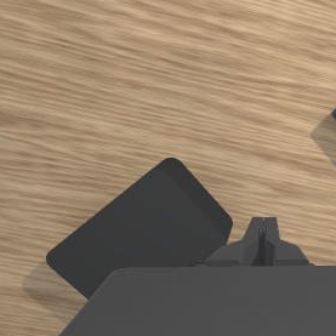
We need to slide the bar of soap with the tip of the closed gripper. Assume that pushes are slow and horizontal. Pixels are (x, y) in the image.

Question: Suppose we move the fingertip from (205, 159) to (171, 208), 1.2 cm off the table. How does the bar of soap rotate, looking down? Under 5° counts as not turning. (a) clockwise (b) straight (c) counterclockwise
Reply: b
